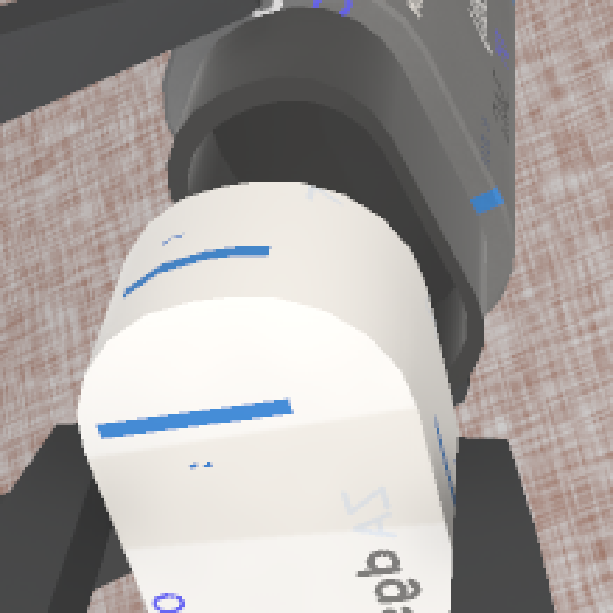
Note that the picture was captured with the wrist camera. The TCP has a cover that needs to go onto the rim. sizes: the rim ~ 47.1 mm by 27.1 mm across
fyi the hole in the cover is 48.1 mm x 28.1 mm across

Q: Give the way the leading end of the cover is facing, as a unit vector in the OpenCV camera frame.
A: [-0.01, -0.62, 0.79]

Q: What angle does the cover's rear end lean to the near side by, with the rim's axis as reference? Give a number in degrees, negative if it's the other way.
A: 0

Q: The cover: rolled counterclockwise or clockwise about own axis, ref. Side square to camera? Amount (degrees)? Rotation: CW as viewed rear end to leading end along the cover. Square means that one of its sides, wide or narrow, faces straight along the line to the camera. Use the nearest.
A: counterclockwise, 22 deg

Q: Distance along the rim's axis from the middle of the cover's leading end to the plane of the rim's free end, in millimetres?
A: 25.0 mm

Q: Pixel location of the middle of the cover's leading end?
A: [301, 397]

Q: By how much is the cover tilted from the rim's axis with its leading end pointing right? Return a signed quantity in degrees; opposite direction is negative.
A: 0

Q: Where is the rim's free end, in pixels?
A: [331, 260]

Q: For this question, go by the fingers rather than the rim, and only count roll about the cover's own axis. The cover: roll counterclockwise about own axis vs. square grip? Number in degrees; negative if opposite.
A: 12

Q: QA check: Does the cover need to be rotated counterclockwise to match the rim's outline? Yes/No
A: Yes

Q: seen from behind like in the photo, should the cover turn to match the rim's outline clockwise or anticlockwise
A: anticlockwise

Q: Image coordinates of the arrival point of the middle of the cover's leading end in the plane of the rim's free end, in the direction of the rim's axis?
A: [322, 275]

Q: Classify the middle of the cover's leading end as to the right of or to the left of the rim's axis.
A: left

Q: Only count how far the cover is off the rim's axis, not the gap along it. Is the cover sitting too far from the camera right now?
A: Yes

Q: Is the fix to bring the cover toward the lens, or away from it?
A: Toward the lens, 2.3 mm.
